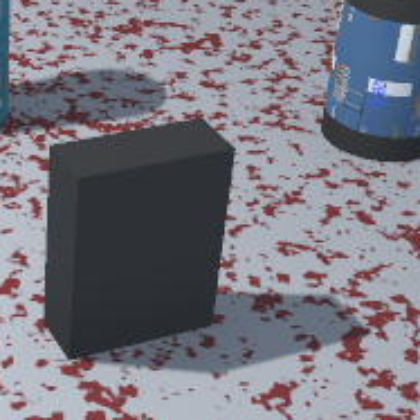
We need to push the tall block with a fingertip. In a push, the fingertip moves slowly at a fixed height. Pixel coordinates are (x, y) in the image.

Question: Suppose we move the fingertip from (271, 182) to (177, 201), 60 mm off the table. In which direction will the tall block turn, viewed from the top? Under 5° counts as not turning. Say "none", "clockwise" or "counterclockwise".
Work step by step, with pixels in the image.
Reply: In the image, it goes mostly left.
The center of mass is at (134, 240). Projected to the push's height, it's at (137, 210).
The push's line passes through the center of mass.
Pushing left, through the center of mass, slides it with almost no turn.
Answer: none
